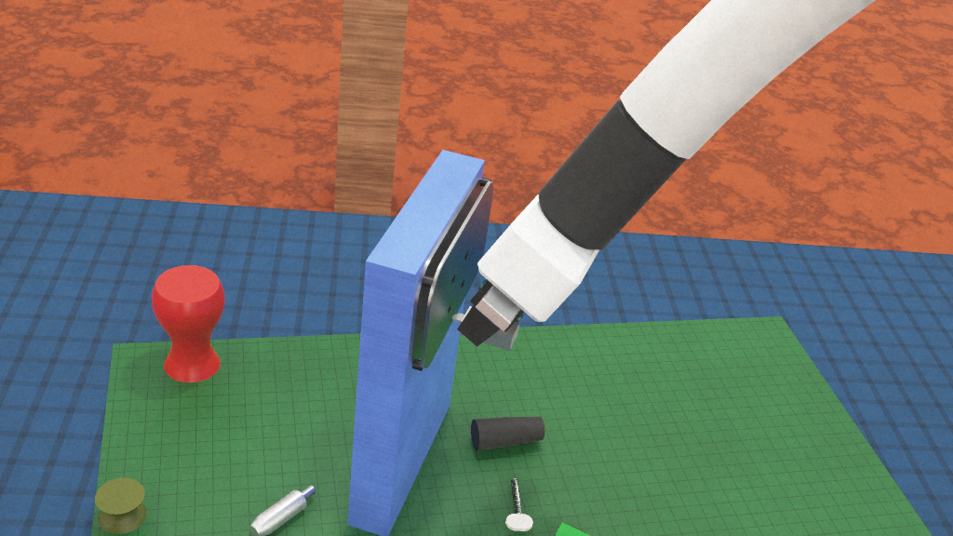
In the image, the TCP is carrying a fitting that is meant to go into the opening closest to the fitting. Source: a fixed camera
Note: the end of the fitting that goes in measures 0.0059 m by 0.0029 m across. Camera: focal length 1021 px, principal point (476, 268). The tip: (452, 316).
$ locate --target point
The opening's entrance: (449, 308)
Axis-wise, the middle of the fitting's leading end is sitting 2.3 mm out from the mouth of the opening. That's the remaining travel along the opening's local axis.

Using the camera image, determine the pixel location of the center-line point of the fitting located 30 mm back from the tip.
(507, 333)

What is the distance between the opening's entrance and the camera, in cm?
53.0 cm

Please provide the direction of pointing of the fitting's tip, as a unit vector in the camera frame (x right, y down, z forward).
[-0.94, -0.28, 0.19]

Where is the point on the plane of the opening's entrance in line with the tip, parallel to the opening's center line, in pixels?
(448, 315)

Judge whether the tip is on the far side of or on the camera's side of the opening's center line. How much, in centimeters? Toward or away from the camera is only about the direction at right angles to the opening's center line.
Can't tell exactly from this view: probably between 0.30 cm to the camera's side and 0.90 cm to the far side. I'd look again from closer, or from another side.

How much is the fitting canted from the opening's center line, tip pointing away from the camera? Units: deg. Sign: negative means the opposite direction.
1

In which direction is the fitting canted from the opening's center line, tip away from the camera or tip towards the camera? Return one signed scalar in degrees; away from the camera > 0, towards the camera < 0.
1

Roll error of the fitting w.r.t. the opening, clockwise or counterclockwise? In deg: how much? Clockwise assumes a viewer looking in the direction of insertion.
Can't tell exactly from this view: somewhere between 17° clockwise and 24° counterclockwise. I'd look again from closer, or from another side.

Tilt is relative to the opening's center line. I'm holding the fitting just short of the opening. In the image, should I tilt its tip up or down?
Down
